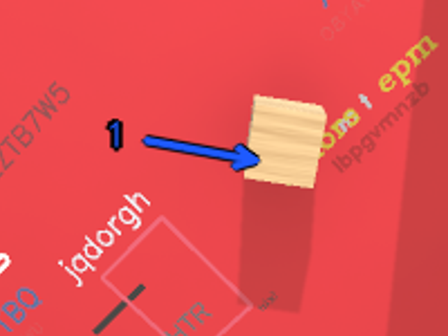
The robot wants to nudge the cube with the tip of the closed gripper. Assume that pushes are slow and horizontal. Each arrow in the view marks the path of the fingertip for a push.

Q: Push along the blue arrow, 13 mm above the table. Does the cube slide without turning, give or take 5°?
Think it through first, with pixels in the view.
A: The push goes from [147, 140] to [254, 160].
In the view, it goes mostly right.
The center of mass is at [283, 140].
The push's line passes below the center of mass.
Pushing right, below the center of mass, turns it counterclockwise.
Answer: No
